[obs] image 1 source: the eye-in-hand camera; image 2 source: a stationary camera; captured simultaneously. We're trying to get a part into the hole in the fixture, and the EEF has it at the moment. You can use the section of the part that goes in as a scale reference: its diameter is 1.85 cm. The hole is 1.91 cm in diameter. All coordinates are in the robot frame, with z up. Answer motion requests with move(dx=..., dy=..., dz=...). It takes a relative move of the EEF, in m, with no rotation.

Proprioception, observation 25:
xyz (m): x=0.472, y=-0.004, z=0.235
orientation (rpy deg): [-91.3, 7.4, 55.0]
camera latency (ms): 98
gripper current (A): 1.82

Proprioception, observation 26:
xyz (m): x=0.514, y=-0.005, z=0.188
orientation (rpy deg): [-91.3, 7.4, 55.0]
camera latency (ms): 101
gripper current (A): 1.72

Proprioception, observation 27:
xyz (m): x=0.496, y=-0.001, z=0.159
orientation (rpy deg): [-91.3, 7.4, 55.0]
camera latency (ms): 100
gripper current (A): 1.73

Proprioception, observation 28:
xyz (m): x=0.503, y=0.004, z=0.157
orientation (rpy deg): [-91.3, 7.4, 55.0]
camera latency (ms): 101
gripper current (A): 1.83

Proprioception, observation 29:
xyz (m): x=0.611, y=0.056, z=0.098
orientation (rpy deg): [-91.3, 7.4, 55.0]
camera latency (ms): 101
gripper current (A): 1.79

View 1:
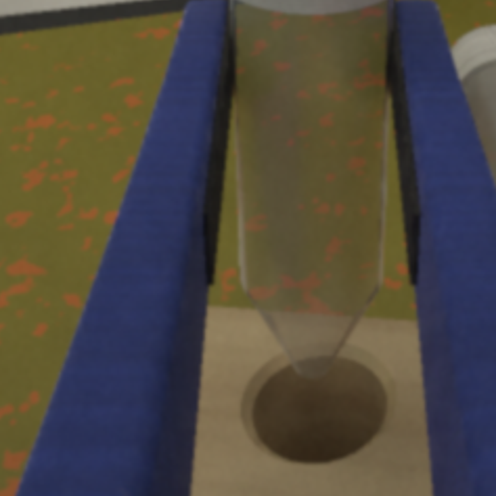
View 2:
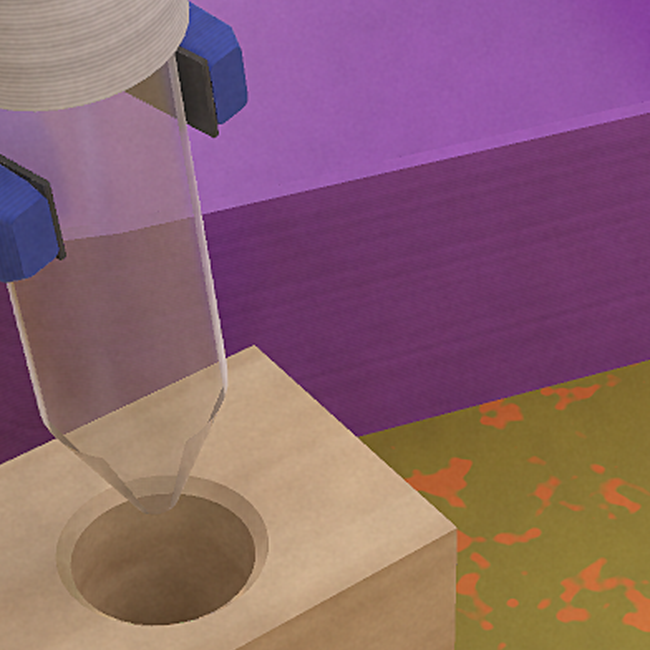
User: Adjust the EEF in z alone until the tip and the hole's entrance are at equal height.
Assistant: move(dx=0.000, dy=0.000, dz=-0.007)

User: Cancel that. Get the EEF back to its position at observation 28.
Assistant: move(dx=-0.108, dy=-0.052, dz=0.059)

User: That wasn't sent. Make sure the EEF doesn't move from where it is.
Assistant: move(dx=0.000, dy=0.000, dz=0.000)
